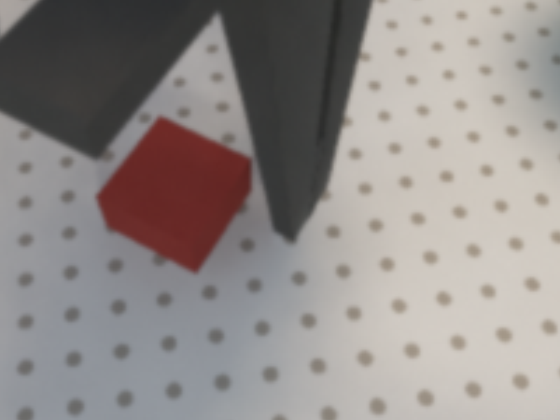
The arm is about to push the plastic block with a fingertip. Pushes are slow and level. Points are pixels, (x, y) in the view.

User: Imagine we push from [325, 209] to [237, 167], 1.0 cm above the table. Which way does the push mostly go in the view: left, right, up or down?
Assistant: left

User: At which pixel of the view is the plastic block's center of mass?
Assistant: [177, 193]

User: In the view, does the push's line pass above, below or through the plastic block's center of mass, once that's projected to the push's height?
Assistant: Above it

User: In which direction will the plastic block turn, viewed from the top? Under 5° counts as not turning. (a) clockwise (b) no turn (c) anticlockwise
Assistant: c
